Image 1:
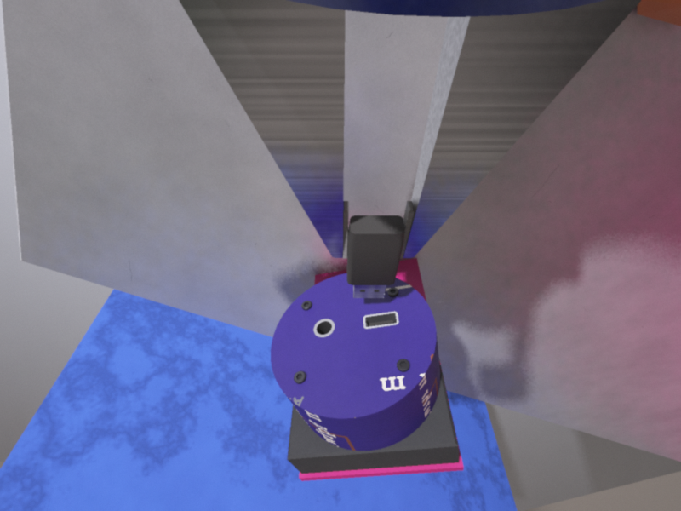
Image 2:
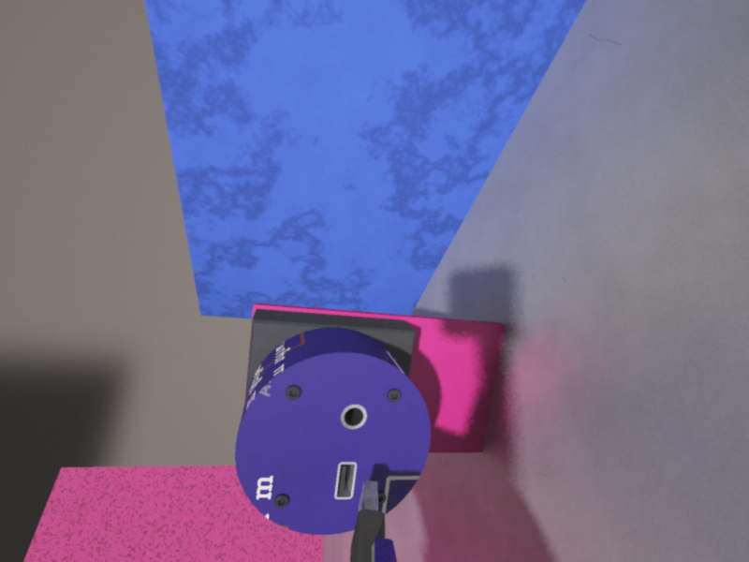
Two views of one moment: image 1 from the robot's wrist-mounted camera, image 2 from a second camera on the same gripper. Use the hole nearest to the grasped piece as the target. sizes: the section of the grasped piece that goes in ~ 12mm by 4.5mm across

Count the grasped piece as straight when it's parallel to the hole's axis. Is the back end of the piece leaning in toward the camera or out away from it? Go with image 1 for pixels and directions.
toward
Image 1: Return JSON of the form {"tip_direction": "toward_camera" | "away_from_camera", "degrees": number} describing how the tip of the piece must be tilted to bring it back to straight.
{"tip_direction": "toward_camera", "degrees": 12}
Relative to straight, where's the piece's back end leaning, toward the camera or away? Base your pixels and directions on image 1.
It's leaning toward the camera.
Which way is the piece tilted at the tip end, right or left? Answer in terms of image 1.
Left
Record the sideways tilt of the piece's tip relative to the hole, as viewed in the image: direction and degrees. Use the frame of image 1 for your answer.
Left, 12°
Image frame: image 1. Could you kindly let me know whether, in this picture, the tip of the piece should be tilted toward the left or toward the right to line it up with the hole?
The tip should be tilted toward the right.
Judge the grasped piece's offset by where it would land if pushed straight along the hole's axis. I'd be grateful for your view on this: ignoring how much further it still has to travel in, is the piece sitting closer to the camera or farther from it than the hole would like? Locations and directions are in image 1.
farther
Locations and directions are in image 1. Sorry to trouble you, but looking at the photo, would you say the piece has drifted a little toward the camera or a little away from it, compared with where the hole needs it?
away
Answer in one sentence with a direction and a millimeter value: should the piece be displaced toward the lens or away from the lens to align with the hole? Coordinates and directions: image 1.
It should be displaced 5.9 mm toward the lens.
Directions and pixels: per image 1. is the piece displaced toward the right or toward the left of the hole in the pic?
toward the left
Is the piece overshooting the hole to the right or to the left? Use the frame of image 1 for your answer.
left
